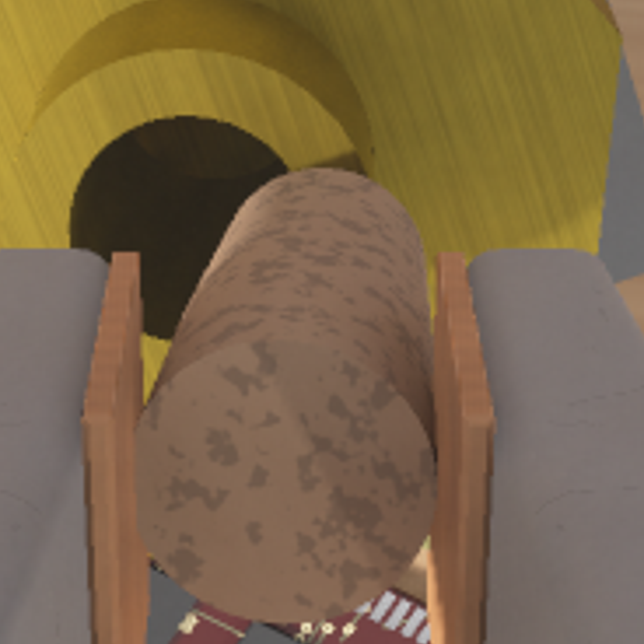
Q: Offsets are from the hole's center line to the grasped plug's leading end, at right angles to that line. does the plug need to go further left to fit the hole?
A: yes
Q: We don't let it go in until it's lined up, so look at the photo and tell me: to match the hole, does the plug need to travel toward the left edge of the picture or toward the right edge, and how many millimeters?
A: Toward the left edge, 8 mm
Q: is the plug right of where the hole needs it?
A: yes
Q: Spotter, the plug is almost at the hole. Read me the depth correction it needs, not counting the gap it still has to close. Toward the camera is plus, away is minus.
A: +1 mm
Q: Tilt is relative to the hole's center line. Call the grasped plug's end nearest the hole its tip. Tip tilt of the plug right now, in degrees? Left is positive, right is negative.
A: -3°
